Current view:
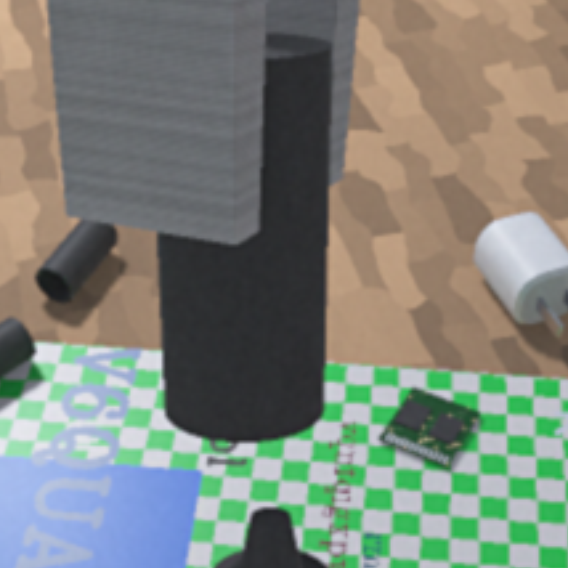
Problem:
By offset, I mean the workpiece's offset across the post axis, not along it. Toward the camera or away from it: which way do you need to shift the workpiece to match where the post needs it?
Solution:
Toward
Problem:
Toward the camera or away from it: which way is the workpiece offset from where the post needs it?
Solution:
Away
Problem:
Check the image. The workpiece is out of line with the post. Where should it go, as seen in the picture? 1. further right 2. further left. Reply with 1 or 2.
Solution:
1
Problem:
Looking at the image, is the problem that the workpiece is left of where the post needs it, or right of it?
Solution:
It's left of it.
